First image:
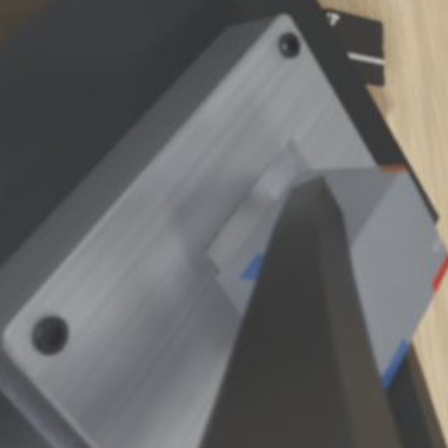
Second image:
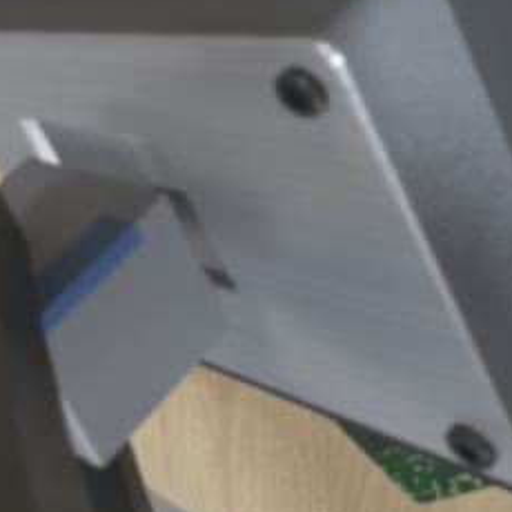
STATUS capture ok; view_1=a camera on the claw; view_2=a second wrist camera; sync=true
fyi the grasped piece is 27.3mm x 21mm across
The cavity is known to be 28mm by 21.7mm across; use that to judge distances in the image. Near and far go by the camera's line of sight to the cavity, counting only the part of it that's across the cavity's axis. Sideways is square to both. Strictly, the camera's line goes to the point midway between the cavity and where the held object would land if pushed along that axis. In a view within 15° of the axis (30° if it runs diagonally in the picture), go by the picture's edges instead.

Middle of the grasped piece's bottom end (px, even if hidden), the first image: [284, 265]
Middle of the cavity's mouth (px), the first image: [281, 236]
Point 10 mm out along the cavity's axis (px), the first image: [321, 238]
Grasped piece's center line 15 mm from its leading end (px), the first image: [350, 269]
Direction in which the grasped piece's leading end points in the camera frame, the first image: [-0.73, 0.15, 0.67]
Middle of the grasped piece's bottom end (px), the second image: [126, 233]
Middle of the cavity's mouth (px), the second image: [120, 199]
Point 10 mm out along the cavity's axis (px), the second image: [71, 245]
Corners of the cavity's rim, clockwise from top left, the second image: [28, 126], [154, 147], [225, 282], [93, 241]
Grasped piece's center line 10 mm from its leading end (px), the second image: [74, 283]
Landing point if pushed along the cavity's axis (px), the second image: [153, 207]
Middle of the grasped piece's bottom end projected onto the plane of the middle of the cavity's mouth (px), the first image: [263, 263]

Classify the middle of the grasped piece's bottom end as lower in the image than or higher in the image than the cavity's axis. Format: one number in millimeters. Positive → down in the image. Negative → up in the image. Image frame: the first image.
5

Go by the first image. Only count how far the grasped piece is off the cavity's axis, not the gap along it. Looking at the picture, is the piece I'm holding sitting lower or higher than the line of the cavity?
lower

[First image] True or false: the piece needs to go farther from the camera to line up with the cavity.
True

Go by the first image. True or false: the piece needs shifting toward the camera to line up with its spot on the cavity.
False

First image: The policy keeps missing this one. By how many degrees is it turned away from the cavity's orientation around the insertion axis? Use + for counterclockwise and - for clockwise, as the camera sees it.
-3°
